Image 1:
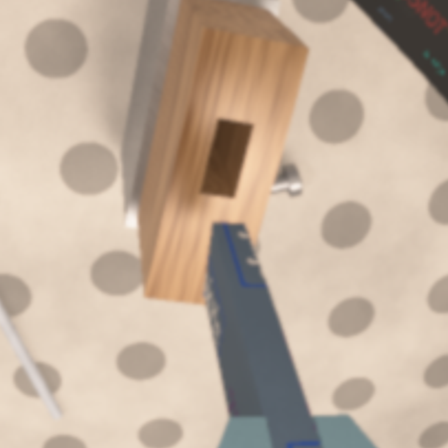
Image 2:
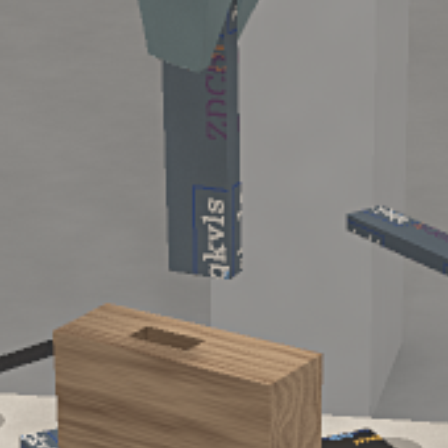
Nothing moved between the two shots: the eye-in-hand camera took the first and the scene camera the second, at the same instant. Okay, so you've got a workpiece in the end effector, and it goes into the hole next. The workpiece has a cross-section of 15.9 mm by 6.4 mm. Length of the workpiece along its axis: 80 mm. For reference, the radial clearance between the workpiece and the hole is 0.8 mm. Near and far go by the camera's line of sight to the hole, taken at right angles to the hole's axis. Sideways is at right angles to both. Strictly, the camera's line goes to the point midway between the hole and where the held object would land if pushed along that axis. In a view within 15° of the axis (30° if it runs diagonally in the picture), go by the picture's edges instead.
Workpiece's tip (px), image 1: [223, 258]
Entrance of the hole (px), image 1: [226, 159]
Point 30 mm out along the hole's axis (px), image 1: [253, 230]
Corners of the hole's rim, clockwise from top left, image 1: [217, 117], [254, 123], [234, 199], [199, 193]
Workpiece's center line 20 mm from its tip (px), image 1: [240, 320]
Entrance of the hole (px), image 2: [166, 338]
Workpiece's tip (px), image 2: [205, 271]
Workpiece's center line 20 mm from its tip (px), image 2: [203, 188]
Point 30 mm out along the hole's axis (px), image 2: [163, 218]
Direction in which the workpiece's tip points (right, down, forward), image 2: [0.05, 0.87, 0.48]
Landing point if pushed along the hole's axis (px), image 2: [206, 349]
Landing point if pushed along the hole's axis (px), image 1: [210, 210]
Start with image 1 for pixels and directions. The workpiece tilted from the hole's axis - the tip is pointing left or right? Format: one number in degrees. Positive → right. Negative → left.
0
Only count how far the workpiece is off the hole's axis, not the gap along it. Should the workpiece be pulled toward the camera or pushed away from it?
pulled
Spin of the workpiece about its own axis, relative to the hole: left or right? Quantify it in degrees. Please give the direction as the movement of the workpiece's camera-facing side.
8 deg left
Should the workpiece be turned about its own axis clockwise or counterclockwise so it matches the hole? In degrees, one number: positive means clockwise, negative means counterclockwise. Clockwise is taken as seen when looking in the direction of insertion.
8
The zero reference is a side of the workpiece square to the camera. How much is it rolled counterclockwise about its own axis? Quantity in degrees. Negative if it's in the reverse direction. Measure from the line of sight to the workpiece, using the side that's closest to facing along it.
-20
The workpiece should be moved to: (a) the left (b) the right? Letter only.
b
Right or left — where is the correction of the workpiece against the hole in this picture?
Right
